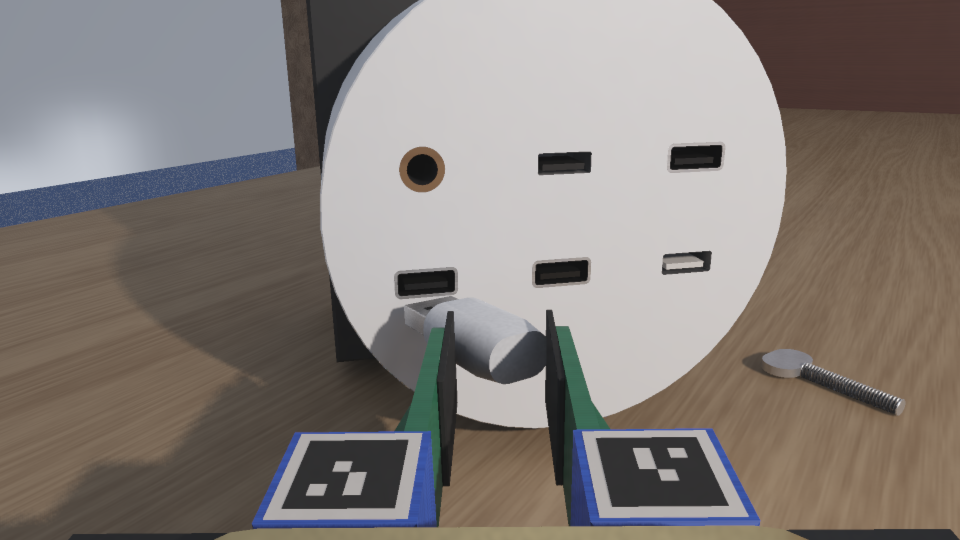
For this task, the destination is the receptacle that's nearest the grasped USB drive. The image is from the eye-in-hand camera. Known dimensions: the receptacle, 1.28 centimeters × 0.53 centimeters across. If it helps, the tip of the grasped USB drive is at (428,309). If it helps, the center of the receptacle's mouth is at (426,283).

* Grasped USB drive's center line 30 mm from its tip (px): (502,348)
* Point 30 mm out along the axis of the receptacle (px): (448,336)
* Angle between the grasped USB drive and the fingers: 33°
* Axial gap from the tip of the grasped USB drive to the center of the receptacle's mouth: 2.2 mm
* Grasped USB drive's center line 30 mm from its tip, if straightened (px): (451,369)
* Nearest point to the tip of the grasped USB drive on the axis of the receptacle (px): (427,286)
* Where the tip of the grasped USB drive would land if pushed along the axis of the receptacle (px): (427,306)
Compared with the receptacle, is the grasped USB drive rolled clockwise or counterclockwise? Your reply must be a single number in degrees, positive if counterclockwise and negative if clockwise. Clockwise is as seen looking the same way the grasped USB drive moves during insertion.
0
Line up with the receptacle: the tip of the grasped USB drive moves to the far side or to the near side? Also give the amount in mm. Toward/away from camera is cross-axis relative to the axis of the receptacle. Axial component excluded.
Near side, 5.2 mm
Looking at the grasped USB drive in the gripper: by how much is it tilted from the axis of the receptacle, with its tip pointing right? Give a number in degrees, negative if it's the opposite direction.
-20
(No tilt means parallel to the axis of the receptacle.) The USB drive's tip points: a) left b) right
a
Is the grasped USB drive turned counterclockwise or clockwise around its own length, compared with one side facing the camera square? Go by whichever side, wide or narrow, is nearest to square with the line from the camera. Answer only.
Counterclockwise
